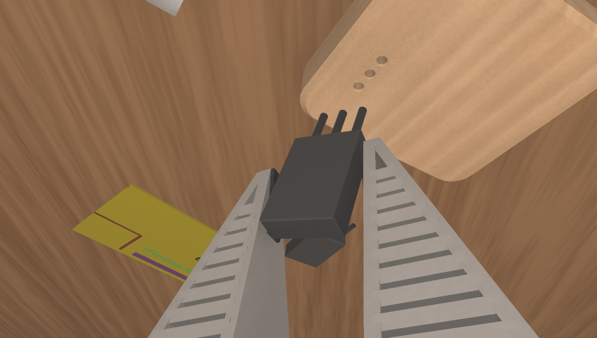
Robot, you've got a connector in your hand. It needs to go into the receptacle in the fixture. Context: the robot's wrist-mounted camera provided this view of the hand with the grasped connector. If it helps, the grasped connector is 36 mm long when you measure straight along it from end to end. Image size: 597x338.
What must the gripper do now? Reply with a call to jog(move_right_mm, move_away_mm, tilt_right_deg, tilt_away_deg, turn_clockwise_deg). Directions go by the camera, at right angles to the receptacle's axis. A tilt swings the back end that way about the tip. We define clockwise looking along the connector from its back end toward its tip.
jog(6.4, 0.4, 11, 3, -35)
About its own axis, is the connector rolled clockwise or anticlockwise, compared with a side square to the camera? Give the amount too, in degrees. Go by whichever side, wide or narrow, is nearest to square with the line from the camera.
36° anticlockwise
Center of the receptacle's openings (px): (369, 74)
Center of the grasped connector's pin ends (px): (343, 112)
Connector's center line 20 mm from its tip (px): (321, 172)
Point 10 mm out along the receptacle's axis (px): (369, 100)
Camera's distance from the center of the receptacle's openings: 12.9 cm
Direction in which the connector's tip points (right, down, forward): [0.29, -0.71, 0.64]
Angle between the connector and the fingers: 16°
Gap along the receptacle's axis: 15.0 mm
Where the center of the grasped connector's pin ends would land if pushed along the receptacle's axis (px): (344, 73)
